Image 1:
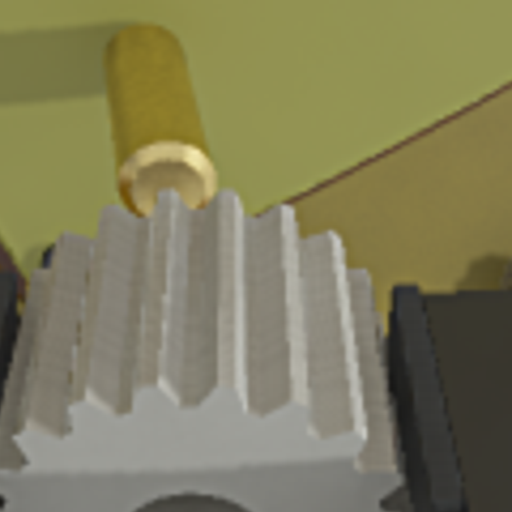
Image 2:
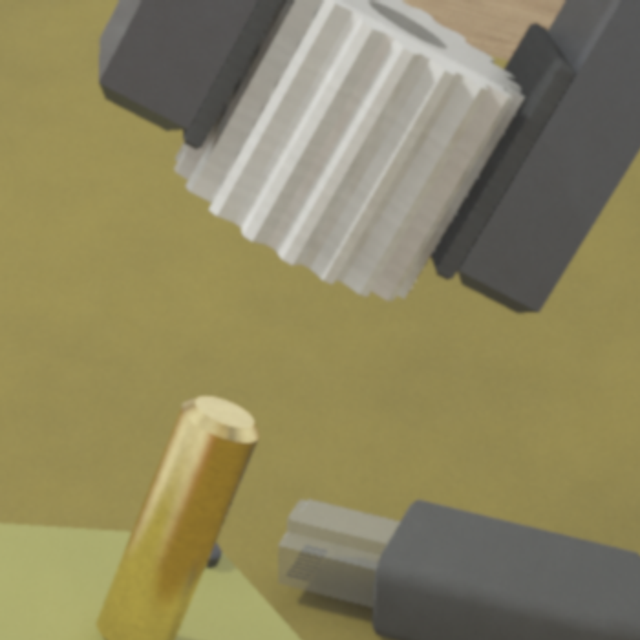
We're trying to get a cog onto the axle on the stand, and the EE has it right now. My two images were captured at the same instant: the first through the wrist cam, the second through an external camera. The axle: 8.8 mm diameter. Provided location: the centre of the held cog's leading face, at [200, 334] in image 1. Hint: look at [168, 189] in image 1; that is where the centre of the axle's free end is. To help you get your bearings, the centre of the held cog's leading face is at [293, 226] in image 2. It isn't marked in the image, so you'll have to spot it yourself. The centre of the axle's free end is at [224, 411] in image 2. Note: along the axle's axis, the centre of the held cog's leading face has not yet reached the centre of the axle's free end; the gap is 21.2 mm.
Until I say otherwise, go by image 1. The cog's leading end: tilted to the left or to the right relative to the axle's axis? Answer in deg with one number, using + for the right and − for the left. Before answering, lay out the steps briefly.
Leading end at [200, 334]
20 mm back along its center line: [194, 507]
If it were straight, that would be at [236, 504]
The difference has a component of 41.9 px to the left
At about 15.77 px/mm, that's 41.9 / 15.77 = 2.7 mm
Its tail end leans asin(2.7 / 20) = 8° that way, so its leading end points to the right
Answer: +8
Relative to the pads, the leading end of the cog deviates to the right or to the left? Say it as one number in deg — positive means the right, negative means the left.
0
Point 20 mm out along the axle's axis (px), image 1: [192, 315]
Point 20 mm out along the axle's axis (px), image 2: [293, 241]
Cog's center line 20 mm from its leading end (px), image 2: [390, 54]
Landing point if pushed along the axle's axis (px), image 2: [219, 406]
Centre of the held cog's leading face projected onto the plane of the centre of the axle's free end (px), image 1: [173, 199]
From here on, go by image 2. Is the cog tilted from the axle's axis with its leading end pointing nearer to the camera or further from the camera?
Nearer
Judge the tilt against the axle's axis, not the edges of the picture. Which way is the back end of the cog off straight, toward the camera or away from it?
Away from the camera, by 2°.
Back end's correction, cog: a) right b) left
b
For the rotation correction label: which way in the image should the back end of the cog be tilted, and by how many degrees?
Left, 7°
